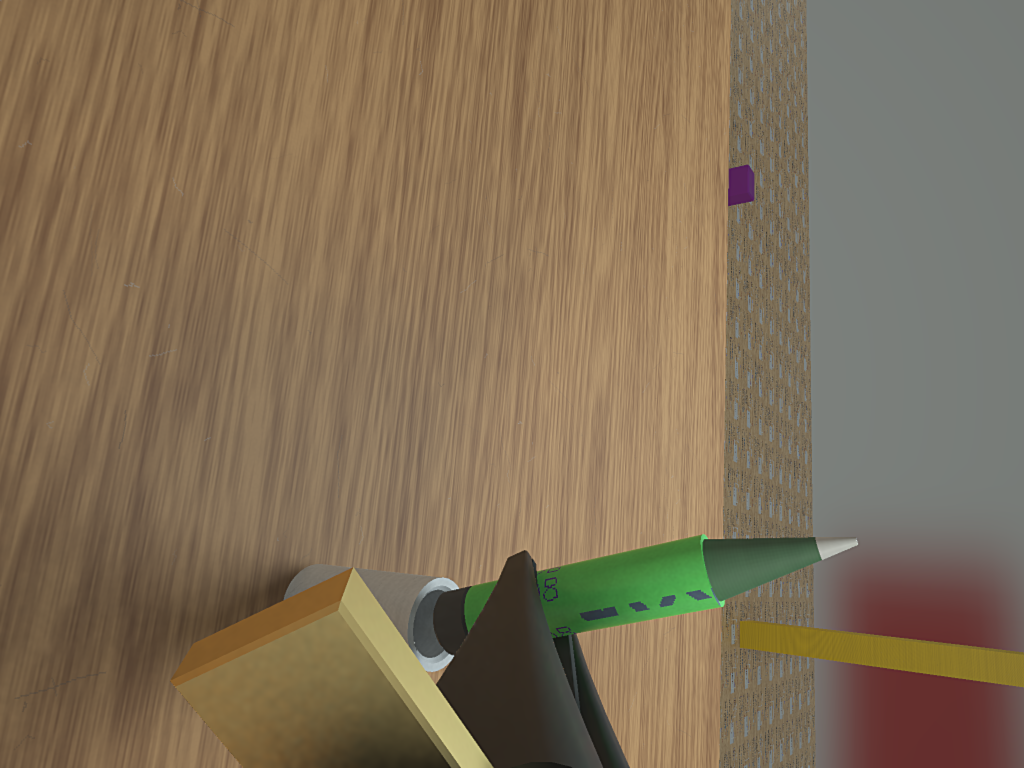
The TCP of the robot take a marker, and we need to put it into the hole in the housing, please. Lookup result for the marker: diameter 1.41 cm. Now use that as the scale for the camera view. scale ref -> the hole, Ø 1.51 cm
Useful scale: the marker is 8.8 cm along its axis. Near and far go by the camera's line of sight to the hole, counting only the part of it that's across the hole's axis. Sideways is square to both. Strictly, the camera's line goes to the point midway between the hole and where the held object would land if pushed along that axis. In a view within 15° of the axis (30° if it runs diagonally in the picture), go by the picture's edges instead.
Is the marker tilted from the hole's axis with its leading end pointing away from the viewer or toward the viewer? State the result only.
Toward

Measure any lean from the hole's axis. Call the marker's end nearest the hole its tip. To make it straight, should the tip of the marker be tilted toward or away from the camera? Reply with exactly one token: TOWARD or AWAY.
AWAY

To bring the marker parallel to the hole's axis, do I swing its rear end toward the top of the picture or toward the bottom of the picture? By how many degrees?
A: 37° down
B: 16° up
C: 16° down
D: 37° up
C

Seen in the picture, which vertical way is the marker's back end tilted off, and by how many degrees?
Up, 16°

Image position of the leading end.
(447, 623)

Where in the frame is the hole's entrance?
(438, 624)

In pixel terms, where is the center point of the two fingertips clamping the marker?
(541, 592)

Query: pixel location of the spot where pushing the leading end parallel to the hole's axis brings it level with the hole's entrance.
(437, 622)

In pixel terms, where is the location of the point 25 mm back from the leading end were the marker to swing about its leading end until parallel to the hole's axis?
(540, 638)

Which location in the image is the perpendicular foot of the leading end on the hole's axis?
(448, 625)
